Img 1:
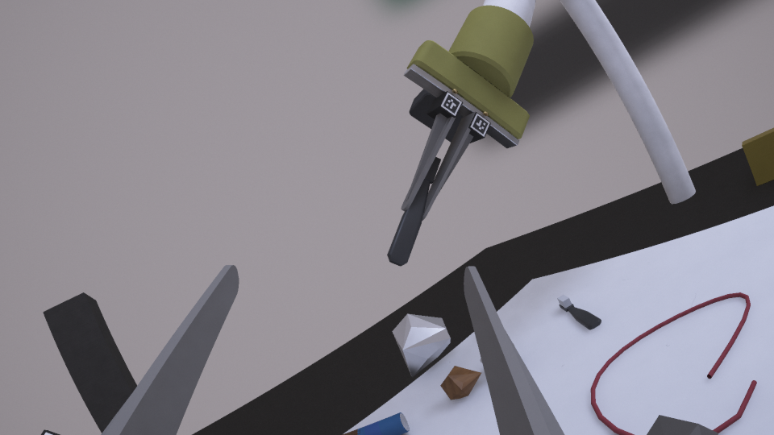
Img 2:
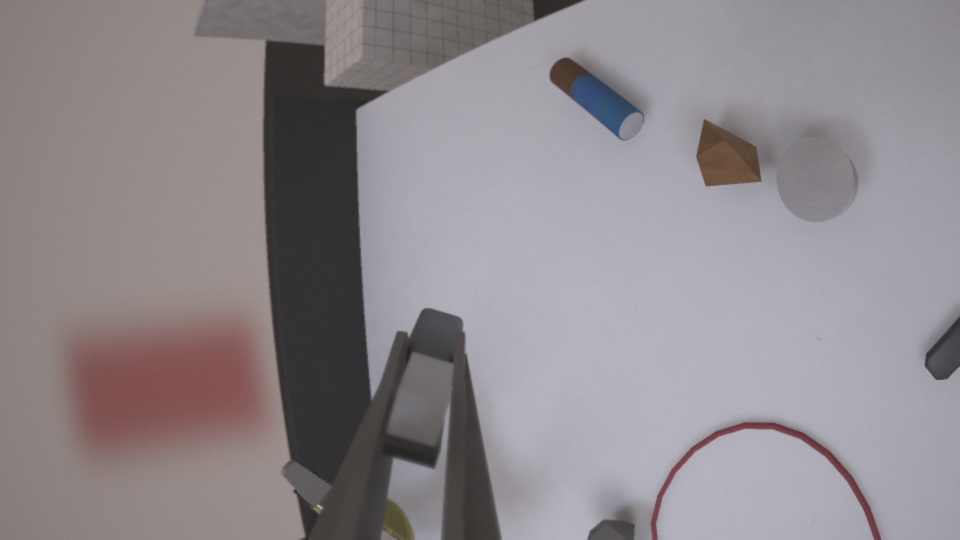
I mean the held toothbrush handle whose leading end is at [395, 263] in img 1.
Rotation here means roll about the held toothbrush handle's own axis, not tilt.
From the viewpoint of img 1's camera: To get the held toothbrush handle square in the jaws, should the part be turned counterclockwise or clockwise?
clockwise
